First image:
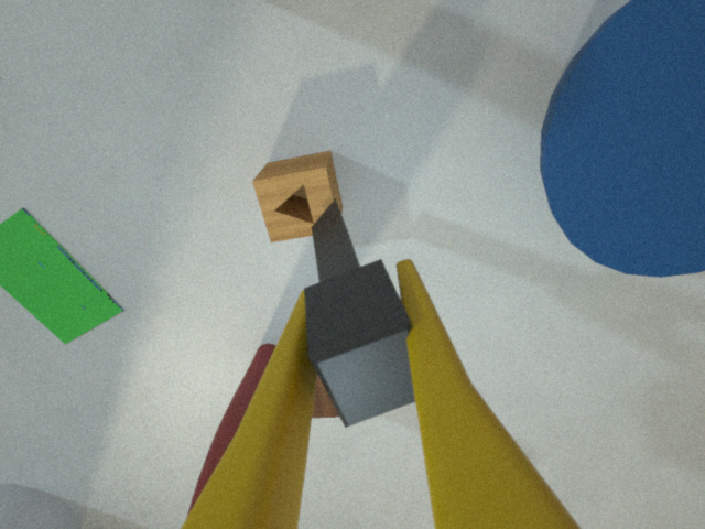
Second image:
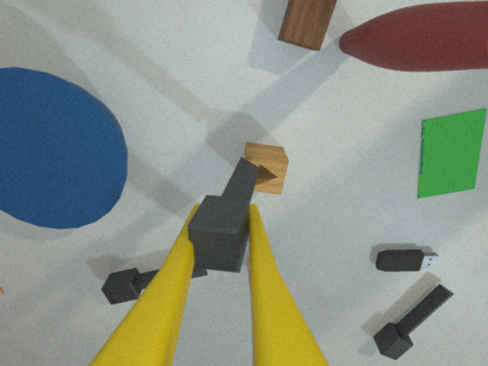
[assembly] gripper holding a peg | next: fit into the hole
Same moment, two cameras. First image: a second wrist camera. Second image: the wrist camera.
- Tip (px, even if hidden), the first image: [331, 218]
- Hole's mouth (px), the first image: [297, 206]
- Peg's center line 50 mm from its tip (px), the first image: [352, 293]
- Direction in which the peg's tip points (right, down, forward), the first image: [-0.14, -0.43, 0.89]
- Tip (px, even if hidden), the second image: [247, 167]
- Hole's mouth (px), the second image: [264, 175]
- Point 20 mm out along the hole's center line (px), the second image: [267, 190]
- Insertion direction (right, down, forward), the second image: [-0.01, -0.42, 0.91]
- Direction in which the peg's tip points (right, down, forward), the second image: [0.15, -0.39, 0.91]
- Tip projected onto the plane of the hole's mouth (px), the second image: [247, 165]
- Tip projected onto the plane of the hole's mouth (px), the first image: [332, 215]

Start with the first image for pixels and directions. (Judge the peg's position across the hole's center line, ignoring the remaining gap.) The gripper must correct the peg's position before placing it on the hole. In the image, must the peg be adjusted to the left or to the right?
To the left

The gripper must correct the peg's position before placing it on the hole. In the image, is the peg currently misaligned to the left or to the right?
To the right

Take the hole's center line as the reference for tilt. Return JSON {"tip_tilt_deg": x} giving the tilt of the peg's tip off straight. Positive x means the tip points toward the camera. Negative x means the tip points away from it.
{"tip_tilt_deg": -4}

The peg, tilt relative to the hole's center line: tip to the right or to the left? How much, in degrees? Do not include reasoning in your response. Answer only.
Left, 8°

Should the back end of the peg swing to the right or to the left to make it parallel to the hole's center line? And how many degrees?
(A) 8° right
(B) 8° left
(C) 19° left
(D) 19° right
B

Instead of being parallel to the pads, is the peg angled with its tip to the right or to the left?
Left

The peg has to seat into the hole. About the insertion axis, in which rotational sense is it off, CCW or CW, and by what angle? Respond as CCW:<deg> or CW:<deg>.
CCW:8

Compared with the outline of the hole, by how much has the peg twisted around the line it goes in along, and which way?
Anticlockwise, 8°.
